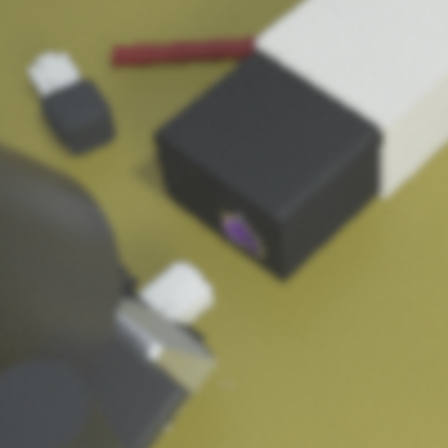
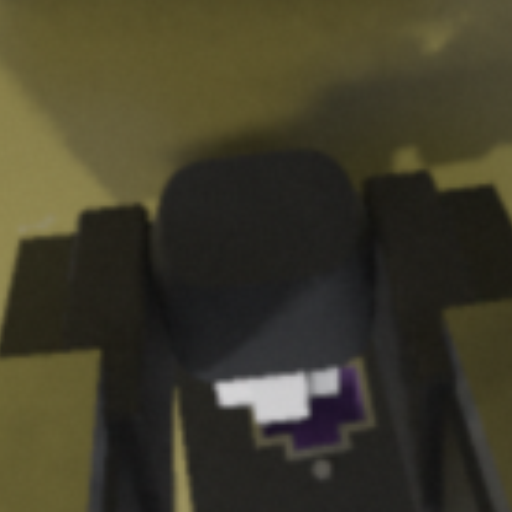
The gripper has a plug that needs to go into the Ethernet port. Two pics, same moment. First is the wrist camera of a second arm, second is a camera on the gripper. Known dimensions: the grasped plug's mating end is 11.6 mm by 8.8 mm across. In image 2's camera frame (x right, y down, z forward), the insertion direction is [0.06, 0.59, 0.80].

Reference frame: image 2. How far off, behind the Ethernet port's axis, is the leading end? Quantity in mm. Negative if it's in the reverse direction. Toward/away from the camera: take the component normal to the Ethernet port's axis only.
-3.5
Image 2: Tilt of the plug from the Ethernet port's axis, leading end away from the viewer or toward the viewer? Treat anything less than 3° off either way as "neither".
neither
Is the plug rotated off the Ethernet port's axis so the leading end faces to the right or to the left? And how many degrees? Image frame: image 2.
1.7° left
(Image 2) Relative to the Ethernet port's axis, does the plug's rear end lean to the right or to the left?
right
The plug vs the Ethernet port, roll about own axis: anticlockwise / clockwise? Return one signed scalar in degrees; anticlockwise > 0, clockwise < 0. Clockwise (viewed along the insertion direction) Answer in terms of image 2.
-2.3
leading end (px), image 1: (196,281)
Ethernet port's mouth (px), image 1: (242,235)
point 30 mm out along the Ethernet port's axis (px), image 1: (163,306)
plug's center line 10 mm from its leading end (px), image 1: (168,305)
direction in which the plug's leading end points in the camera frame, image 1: [0.67, -0.63, 0.39]
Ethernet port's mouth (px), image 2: (309,402)
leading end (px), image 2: (276,370)
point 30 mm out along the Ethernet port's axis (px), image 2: (294,294)
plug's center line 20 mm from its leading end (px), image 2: (265,284)
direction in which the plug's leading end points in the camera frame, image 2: [0.04, 0.60, 0.80]
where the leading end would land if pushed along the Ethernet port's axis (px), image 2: (289,433)
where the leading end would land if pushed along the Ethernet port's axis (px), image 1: (249,234)
